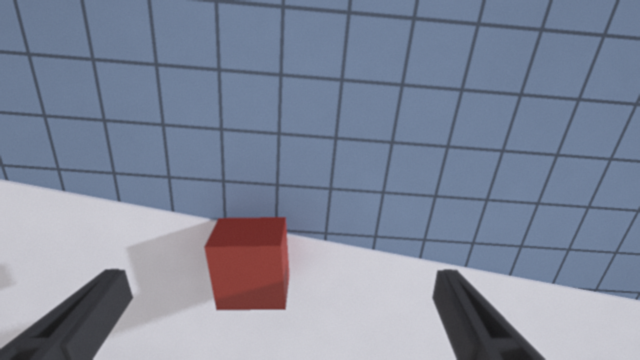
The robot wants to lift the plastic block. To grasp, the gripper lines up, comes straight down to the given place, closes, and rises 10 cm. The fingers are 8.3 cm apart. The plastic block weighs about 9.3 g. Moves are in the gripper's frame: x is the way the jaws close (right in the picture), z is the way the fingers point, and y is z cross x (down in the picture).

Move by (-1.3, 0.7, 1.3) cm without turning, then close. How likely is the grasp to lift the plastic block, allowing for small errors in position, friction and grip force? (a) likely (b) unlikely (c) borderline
c

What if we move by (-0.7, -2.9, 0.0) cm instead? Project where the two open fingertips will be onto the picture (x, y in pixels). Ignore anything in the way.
(74, 187) and (423, 187)
